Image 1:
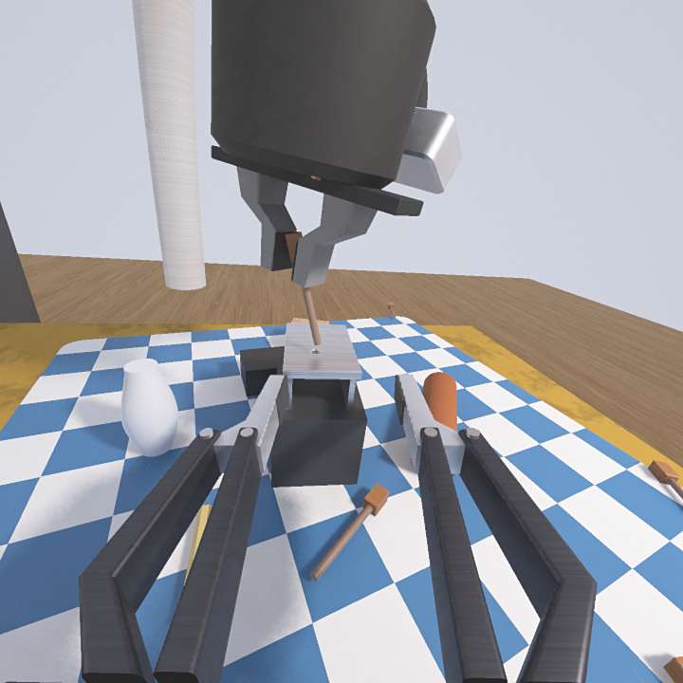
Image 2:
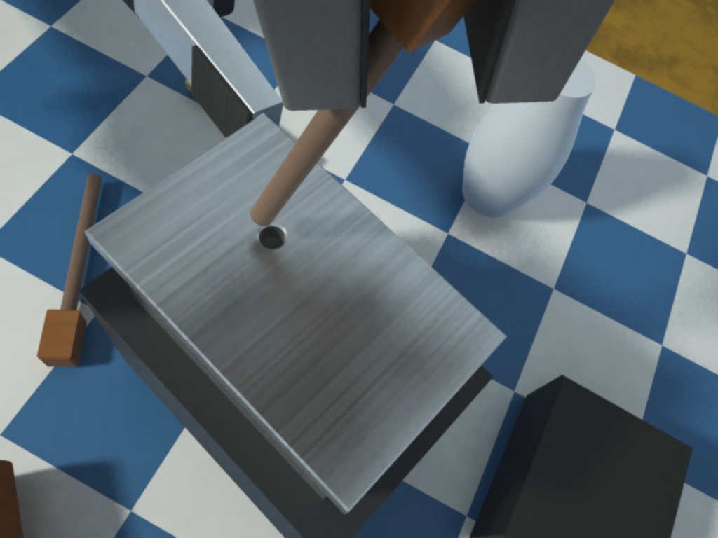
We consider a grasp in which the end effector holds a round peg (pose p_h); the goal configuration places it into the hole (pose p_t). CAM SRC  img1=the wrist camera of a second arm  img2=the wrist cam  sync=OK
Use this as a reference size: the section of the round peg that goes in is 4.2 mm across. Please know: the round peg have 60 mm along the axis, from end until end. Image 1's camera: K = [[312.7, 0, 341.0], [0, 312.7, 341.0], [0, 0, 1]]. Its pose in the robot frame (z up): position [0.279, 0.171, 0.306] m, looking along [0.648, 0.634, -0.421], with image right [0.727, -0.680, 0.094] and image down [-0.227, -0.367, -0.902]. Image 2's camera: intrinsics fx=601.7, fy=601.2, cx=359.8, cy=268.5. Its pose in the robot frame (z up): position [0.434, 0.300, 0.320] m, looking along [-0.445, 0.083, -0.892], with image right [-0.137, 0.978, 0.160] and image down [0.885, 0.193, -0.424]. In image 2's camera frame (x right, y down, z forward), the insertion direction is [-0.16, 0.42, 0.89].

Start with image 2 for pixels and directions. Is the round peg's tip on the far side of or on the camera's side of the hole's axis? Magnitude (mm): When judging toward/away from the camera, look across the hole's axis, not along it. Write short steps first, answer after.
Image 2: tip at (261, 215), hole at (272, 236)
Image 1: tip at (317, 344), hole at (315, 351)
Let g be the gap along the axis, d the offset away from image 2's camera, and s the offset to the right in image 2
s ≈ -2.0 mm
In image 2 it looks 3.5 mm out along the axis: 0.47 g + 0.88 d + 0.02 s = 3.5
In image 1 it looks 4.1 mm out along the axis: 0.89 g - 0.35 d + 0.29 s = 4.1
Solving: g = 5.7 mm, d = 1.0 mm
Final answer: far side, 1.0 mm
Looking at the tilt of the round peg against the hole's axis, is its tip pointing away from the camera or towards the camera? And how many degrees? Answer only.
towards, 2 degrees
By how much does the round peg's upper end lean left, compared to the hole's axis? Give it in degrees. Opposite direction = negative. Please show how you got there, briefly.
Tip at (261, 215)
30 mm back along its center line: (340, 105)
If it were straight, that would be at (264, 96)
The difference has a component of 76.4 px right
At about 7.77 px/mm, that's 76.4 / 7.77 = 9.8 mm
Its upper end leans asin(9.8 / 30) = 19° that way, so its tip points left
Final answer: -19
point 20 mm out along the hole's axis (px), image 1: (317, 318)
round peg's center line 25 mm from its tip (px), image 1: (308, 300)
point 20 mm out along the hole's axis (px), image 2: (276, 173)
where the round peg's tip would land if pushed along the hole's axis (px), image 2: (261, 231)
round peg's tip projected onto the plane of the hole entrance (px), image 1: (317, 353)
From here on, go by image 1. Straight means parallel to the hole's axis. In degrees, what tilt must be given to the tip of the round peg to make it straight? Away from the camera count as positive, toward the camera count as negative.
+11°
